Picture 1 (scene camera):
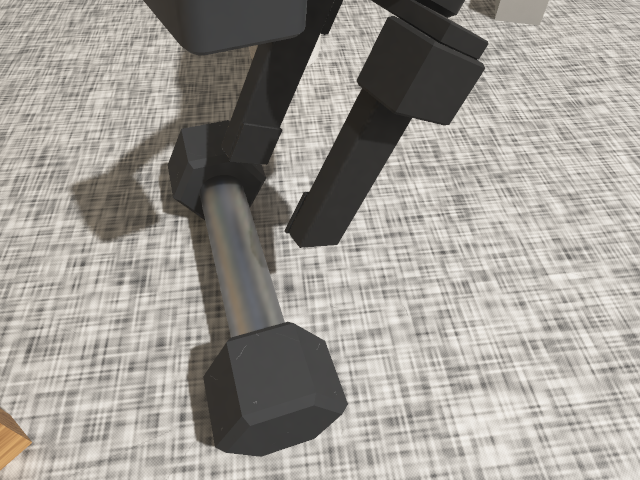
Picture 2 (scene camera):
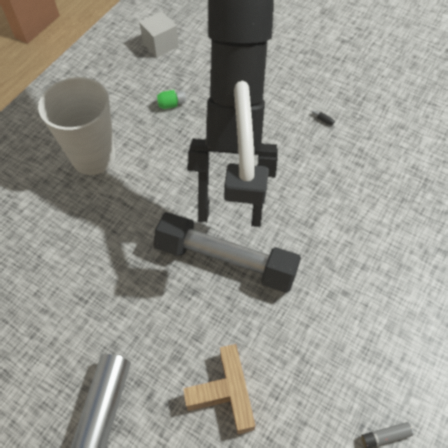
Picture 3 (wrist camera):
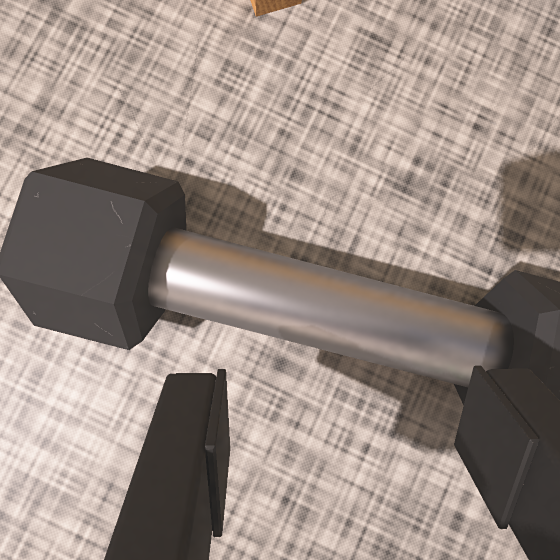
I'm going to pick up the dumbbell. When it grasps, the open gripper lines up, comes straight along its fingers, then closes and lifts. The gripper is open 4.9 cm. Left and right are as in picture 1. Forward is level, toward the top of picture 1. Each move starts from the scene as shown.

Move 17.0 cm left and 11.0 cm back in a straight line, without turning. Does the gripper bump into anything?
No.

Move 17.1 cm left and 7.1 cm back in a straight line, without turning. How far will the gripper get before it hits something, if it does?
All the way

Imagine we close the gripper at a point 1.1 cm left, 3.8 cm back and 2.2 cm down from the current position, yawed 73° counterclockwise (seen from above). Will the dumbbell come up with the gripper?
No

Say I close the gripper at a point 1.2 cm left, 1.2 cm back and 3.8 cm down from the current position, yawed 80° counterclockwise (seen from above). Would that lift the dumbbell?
Yes.

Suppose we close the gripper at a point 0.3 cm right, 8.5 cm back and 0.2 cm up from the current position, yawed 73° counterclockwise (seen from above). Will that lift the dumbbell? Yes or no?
No

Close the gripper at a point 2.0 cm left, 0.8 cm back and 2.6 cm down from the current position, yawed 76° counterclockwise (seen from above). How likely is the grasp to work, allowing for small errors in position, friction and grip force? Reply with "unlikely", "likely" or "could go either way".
could go either way

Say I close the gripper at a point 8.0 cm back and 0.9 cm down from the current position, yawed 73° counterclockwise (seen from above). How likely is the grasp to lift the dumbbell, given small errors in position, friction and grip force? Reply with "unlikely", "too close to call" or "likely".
unlikely

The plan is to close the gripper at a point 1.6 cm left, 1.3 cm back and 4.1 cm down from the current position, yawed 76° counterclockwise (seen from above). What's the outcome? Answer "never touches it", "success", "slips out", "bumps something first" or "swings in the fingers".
success

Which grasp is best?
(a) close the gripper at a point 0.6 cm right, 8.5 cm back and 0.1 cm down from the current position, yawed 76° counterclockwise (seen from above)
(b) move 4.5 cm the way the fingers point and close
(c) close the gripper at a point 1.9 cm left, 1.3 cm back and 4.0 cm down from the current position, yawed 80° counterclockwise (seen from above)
(c)

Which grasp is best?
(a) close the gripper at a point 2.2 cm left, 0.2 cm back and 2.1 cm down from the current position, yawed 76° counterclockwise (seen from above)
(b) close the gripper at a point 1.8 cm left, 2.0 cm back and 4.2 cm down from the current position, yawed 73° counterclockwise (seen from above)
(b)

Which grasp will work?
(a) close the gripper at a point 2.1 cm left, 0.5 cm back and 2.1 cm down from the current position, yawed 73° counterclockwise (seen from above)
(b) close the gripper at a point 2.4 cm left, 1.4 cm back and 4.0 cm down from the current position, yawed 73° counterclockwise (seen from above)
(b)
